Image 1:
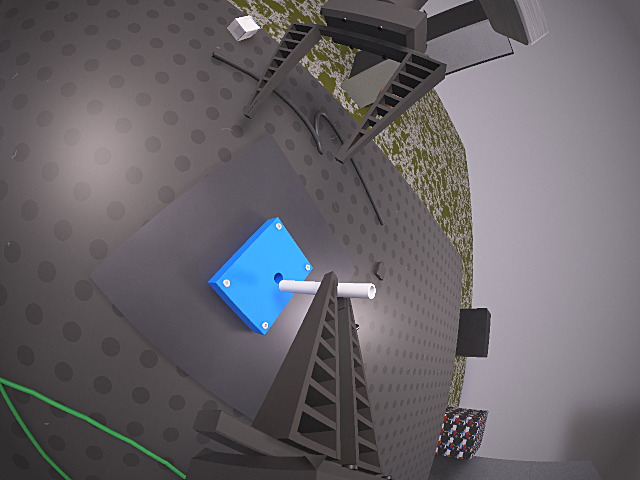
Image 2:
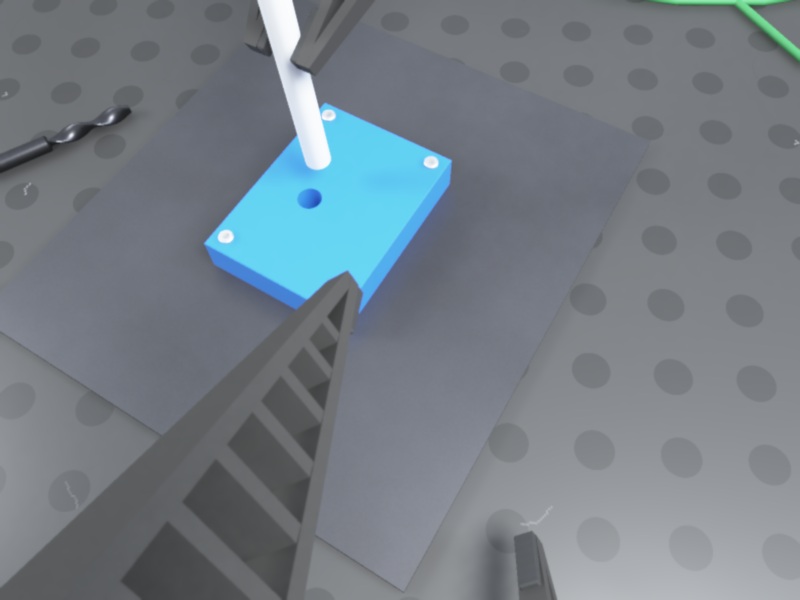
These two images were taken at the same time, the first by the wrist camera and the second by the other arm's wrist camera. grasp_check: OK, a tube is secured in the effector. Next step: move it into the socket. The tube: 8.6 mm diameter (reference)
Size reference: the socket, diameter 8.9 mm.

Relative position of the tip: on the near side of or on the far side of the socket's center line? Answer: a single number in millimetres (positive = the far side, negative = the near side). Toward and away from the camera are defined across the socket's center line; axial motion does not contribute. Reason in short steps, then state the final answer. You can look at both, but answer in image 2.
Image 2: tip at [318, 159], socket at [309, 198]
Image 1: tip at [283, 285], socket at [278, 278]
Let g be the gap along the axis, d the offset away from image 2's camera, and s the offset to the right in image 2
s ≈ 5.5 mm
In image 2 it looks 12.3 mm out along the axis: 0.6 g + 0.8 d - 0.01 s = 12.3
In image 1 it looks 5.7 mm across the axis (down is positive): 1.0 d - 0.05 s = 5.7
Solving: g = 12.6 mm, d = 6.0 mm
So: 6.0
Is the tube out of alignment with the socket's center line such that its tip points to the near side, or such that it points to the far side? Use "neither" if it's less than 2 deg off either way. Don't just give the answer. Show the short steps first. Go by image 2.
If it were straight, the tube would be seen about 40° from end-on
It's seen about 43° from end-on
Its back end leans 43 - 40 = 3° to the far side, so its tip points to the near side
So: near side
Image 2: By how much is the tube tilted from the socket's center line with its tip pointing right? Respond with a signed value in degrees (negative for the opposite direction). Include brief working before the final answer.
Tip at [318, 159]
50 mm back along its center line: [285, 39]
If it were straight, that would be at [297, 43]
The difference has a component of 10.5 px left
At about 3.6 px/mm, that's 10.5 / 3.6 = 2.9 mm
Its back end leans asin(2.9 / 50) = 3° that way, so its tip points right
So: 3
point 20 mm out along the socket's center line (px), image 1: [295, 278]
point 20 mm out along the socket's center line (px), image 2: [301, 162]
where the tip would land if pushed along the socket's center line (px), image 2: [322, 182]
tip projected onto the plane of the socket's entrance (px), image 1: [272, 285]
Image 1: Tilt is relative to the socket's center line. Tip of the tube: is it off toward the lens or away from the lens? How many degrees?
Toward the lens, 3°
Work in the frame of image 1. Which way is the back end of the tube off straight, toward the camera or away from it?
Away from the camera, by 3°.
